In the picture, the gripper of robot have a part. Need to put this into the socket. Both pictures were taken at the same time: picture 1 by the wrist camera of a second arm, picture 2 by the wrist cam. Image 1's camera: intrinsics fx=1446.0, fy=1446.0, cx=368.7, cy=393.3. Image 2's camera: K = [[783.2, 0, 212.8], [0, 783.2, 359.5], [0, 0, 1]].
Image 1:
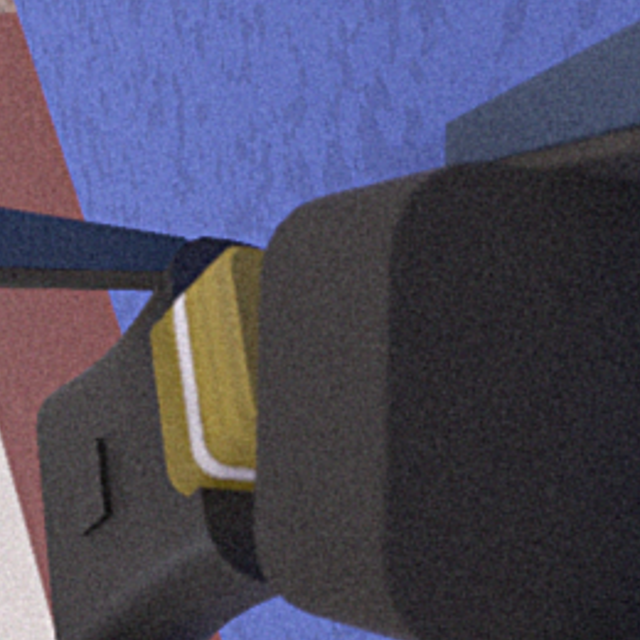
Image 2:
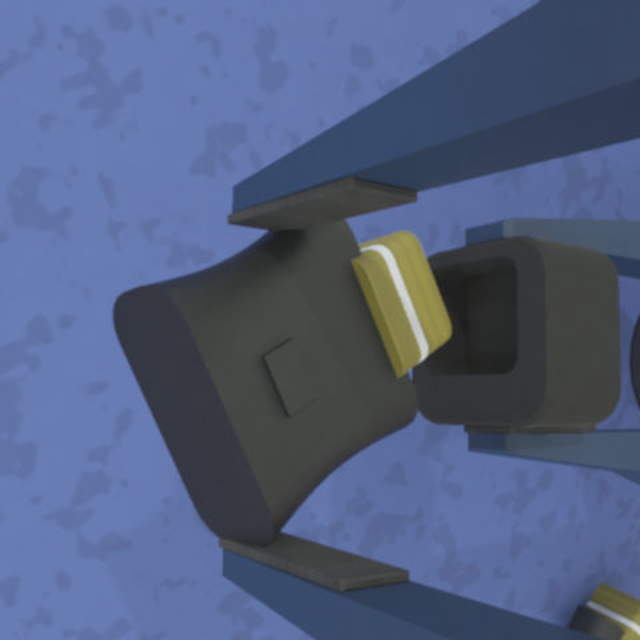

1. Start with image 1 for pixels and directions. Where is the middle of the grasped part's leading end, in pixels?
(326, 343)

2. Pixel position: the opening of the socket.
(436, 371)

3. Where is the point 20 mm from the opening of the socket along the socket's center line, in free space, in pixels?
(336, 373)

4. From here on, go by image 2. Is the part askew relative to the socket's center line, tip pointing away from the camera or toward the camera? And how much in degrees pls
away, 13°

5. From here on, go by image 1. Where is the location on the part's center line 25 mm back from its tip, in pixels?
(216, 440)

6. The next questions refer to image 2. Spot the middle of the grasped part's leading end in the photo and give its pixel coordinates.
(389, 293)

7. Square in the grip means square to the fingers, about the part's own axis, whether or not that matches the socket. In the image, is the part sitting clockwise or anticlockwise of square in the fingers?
anticlockwise

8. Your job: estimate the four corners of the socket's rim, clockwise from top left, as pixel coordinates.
(424, 269), (516, 252), (518, 373), (425, 376)

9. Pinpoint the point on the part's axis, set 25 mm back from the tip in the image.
(311, 344)

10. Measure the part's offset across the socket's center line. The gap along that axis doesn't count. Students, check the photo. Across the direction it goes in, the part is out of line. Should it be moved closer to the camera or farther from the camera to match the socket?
Closer

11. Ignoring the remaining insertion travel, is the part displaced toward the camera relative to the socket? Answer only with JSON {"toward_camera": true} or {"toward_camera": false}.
{"toward_camera": false}

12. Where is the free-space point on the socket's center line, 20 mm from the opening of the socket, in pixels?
(400, 311)

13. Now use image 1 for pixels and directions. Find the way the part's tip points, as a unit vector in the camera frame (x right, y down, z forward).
[0.55, -0.44, -0.71]

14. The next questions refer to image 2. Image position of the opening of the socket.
(468, 318)

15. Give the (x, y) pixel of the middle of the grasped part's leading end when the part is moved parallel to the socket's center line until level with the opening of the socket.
(467, 302)

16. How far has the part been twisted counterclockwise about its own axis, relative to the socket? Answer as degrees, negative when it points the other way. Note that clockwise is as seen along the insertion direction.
4

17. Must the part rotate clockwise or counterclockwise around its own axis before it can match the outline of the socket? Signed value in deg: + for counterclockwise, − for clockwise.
-4

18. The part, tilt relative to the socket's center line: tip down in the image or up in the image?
up

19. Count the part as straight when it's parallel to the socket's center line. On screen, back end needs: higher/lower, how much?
Higher, 25°

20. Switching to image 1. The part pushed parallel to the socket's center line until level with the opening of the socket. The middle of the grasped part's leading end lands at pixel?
(439, 336)

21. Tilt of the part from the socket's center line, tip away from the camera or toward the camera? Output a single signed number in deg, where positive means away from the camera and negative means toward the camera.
10
